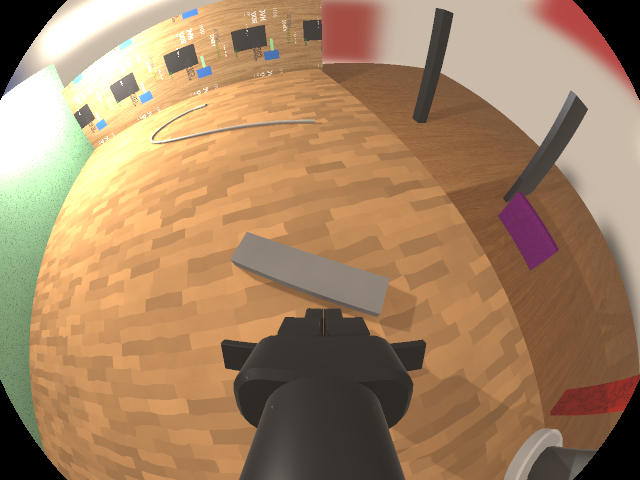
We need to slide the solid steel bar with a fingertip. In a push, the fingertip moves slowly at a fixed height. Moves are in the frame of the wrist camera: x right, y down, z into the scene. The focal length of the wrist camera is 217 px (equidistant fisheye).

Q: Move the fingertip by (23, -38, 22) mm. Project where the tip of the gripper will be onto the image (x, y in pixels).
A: (350, 269)

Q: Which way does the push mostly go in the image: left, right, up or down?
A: up

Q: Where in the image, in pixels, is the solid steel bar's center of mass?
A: (306, 272)

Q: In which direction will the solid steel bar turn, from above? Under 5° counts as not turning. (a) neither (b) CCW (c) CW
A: b
